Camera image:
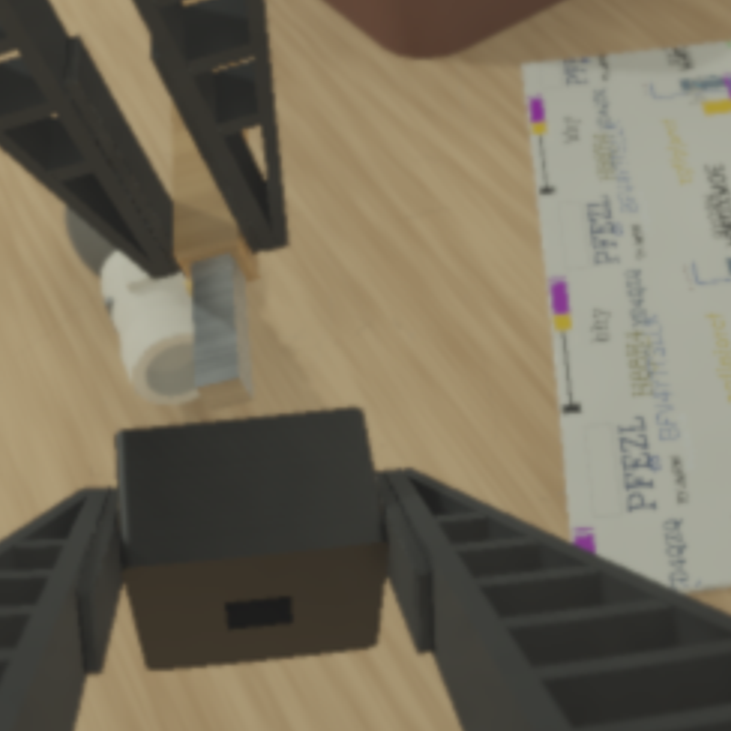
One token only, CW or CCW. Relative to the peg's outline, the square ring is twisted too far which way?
CW

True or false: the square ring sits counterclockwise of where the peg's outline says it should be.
False.

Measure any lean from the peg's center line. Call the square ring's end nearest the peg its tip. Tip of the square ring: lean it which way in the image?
Right

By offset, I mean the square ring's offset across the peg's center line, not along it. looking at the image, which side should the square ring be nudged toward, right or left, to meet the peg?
left

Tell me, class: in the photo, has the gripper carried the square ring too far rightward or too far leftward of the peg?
It has carried it too far rightward.

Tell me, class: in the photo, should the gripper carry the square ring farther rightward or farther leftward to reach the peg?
It should carry it farther leftward.
